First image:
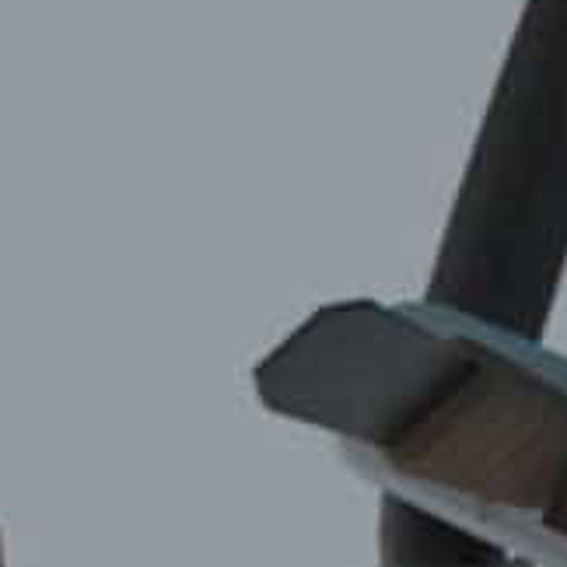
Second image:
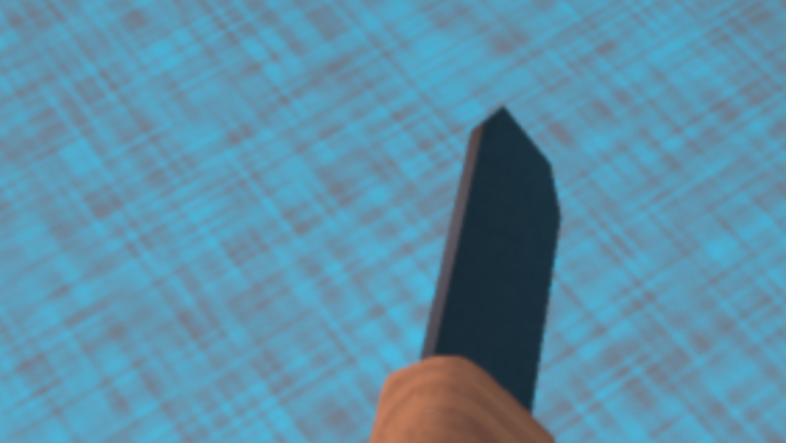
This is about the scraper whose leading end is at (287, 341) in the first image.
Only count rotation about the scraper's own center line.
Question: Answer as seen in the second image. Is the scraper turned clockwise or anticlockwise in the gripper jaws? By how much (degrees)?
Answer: anticlockwise, 25°

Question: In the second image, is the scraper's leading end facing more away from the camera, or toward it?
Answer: away

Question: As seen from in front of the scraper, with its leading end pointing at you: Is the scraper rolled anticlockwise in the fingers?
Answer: no

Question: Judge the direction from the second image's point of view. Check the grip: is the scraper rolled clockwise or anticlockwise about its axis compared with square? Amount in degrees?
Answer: anticlockwise, 25°
